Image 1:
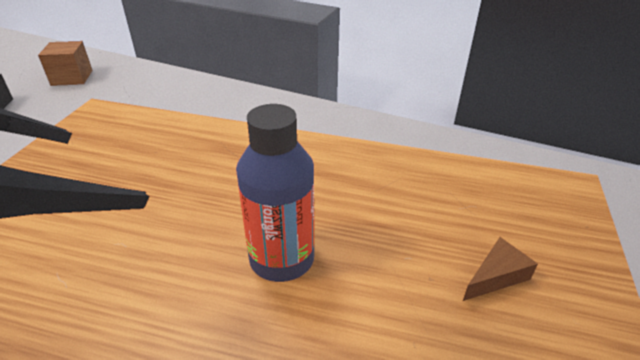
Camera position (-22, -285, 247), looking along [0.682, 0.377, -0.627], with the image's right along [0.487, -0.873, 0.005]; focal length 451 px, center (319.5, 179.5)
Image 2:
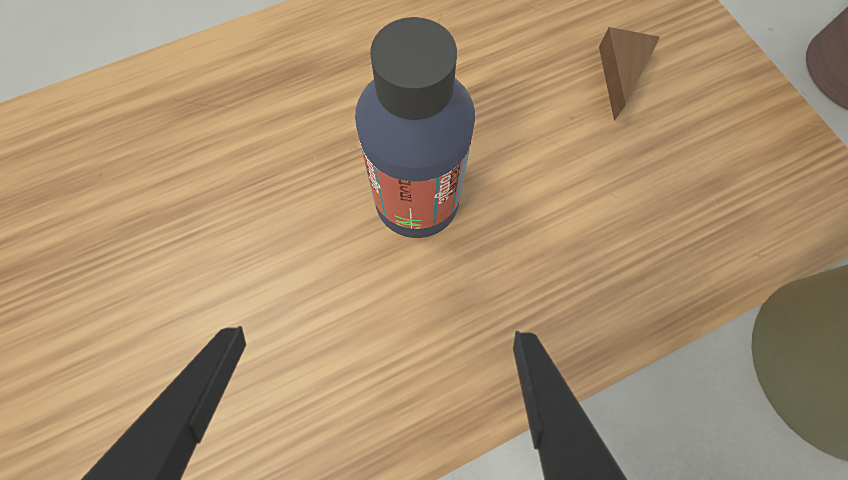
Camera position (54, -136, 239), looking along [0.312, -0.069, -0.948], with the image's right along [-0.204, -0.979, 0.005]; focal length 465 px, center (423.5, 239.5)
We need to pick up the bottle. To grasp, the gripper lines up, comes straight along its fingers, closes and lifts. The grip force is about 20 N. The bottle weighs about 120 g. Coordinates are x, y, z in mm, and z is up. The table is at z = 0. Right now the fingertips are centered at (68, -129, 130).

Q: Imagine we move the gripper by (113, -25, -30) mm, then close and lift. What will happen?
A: It's held firmly, and lifts cleanly.
